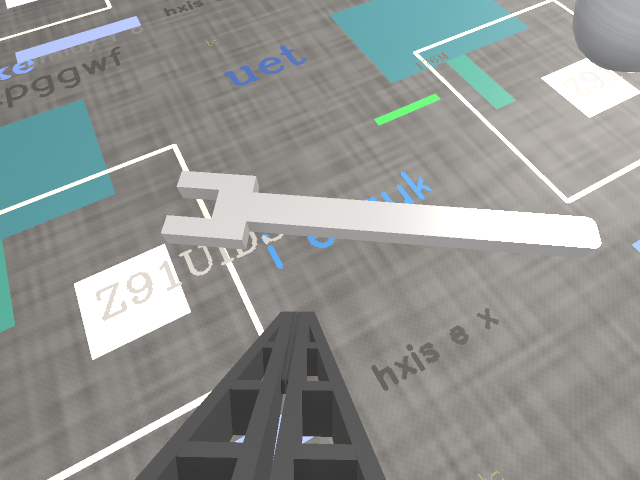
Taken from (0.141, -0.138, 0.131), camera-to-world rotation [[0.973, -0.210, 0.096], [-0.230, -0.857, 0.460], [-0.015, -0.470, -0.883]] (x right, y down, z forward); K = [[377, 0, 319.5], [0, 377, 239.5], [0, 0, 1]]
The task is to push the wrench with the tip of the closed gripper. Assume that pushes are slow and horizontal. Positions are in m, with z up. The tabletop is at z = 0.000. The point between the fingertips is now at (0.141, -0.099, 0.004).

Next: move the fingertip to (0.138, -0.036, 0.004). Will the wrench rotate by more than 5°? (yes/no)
yes
